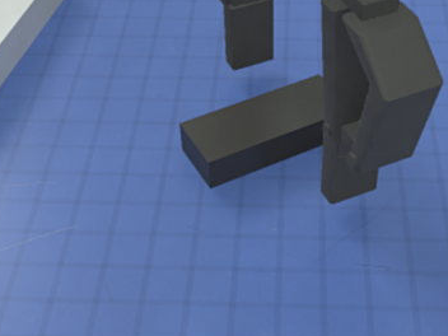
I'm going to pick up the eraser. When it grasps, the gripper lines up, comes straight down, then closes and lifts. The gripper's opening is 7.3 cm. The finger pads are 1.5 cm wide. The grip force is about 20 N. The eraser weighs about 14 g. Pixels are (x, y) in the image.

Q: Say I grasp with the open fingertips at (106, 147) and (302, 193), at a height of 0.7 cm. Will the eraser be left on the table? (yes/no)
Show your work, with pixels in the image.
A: Way in: clear.
The fingers overlap it by 0.6 cm from their tips.
They meet a corner or a slope.
That's too steep for friction to hold.
Answer: yes
